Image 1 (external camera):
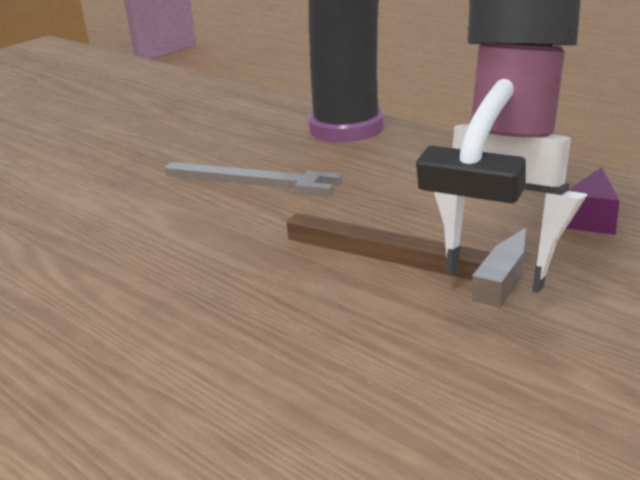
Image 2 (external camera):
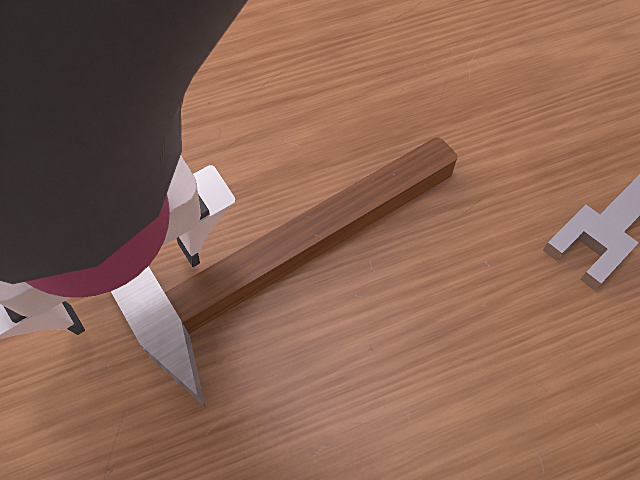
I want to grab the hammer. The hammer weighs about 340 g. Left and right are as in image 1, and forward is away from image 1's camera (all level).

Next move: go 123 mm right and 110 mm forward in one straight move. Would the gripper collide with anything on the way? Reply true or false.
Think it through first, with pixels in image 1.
Path of the gripper's tip: (493, 280) to (610, 207)
Height above the table: 14 mm to 14 mm
After 7 mm, a finger hits the hammer at (463, 259).
Answer: true
